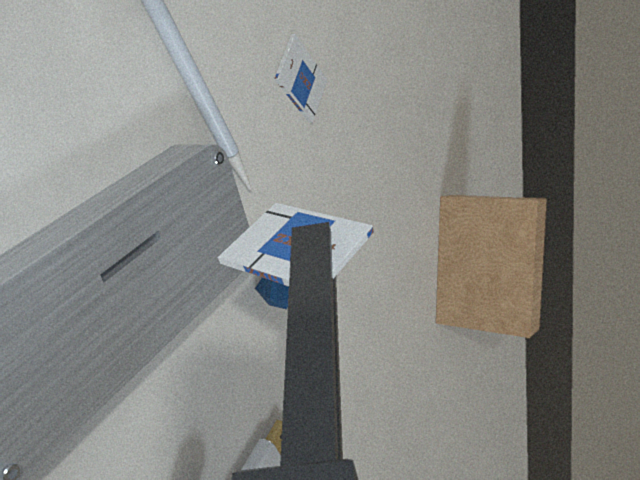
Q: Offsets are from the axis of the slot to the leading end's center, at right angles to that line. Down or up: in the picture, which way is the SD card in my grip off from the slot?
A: up
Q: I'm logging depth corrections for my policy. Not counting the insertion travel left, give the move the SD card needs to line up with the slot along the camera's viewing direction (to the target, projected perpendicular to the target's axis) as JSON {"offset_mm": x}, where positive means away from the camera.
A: {"offset_mm": -1.1}
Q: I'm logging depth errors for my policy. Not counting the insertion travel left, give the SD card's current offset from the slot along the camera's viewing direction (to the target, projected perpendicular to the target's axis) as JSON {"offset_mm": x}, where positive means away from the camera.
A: {"offset_mm": 1.1}
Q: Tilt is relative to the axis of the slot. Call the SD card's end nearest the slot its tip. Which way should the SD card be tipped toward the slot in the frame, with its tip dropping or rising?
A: dropping
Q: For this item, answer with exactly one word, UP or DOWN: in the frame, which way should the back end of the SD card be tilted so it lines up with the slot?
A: UP
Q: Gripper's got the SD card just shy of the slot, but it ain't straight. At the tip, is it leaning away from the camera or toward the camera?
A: Away
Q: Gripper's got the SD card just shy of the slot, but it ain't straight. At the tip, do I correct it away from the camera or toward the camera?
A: Toward
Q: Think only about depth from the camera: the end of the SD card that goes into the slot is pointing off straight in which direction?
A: Away from the camera
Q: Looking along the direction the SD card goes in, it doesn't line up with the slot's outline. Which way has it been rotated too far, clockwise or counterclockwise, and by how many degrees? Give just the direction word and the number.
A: counterclockwise 7.8
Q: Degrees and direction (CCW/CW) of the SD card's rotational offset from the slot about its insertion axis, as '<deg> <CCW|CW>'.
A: 7.8 CCW
